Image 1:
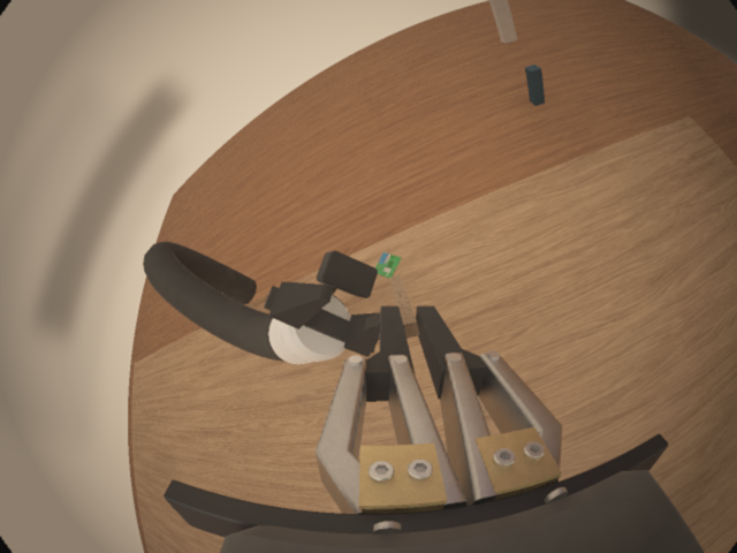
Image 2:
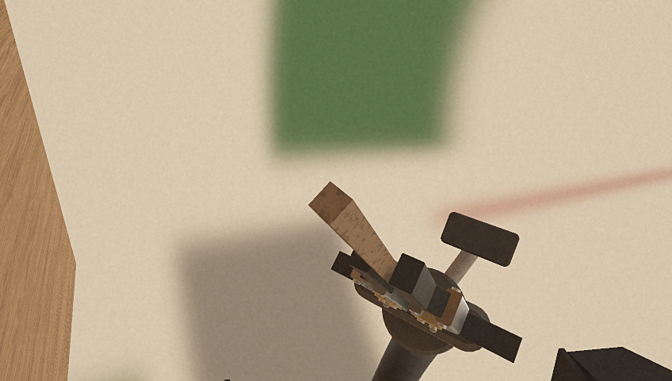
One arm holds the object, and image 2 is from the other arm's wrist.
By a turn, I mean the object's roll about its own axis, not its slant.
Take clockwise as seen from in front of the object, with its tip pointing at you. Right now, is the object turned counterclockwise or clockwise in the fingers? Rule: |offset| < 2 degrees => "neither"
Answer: Clockwise
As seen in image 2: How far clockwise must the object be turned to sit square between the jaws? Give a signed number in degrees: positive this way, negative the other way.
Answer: -16
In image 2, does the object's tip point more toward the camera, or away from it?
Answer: Toward
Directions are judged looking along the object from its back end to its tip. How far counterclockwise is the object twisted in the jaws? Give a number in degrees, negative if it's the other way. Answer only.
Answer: 16
